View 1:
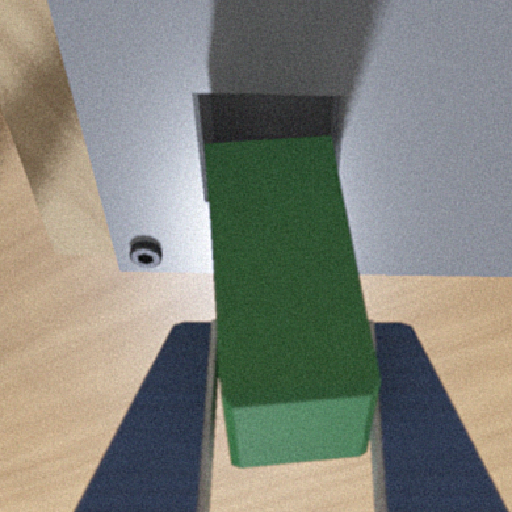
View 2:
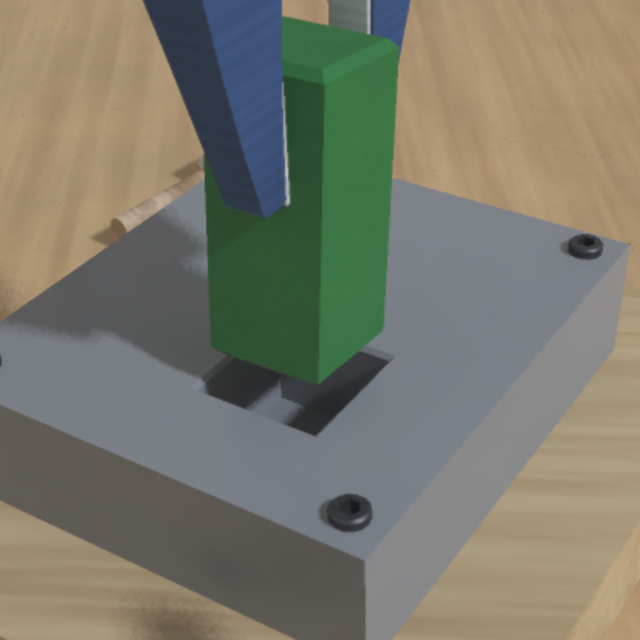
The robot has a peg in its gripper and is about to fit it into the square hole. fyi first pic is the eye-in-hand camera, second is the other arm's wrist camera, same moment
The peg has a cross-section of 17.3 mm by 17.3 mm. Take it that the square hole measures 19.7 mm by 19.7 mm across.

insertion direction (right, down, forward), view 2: [0.01, 0.75, 0.66]
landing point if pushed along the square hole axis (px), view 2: (299, 373)
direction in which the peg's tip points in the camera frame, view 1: [-0.11, -0.83, 0.55]
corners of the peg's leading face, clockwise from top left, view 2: (223, 353), (283, 310), (371, 338), (315, 385)
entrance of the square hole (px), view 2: (294, 371)
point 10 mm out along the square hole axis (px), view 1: (268, 202)
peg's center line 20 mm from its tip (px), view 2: (299, 211)
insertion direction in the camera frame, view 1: [0.00, -0.83, 0.55]
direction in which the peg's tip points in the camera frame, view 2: [-0.04, 0.81, 0.58]
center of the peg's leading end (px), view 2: (298, 346)

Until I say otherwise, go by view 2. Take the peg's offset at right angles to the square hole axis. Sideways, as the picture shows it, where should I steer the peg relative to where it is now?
Further left

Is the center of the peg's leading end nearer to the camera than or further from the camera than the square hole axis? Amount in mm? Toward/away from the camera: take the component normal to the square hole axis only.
0.6 mm nearer
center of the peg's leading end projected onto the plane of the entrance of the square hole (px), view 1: (269, 158)
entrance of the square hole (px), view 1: (269, 153)
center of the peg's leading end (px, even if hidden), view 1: (269, 181)
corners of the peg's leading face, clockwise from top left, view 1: (213, 144), (321, 137), (318, 213), (221, 220)

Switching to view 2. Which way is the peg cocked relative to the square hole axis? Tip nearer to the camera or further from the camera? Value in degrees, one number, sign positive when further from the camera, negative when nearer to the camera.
-5

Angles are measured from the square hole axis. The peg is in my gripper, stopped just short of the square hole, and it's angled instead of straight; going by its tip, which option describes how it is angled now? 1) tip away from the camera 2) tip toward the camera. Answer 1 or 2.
2
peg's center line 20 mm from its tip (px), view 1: (282, 288)

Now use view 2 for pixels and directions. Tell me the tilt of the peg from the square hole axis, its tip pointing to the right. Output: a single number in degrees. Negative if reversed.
-3

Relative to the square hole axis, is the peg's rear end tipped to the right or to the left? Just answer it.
right
